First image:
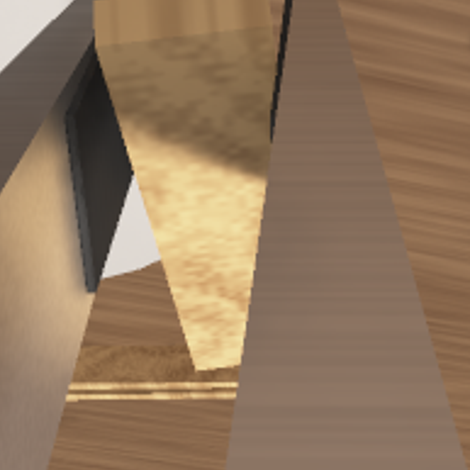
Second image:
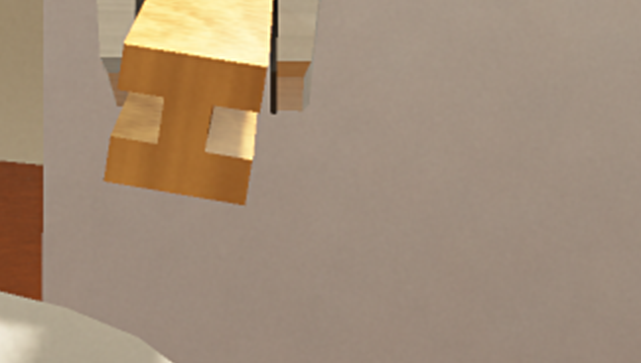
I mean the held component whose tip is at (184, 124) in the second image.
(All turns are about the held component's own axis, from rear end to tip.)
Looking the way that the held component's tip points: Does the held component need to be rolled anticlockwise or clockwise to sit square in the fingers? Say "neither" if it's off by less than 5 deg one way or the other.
clockwise

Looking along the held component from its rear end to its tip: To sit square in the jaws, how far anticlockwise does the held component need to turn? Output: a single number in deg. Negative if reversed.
-8.1
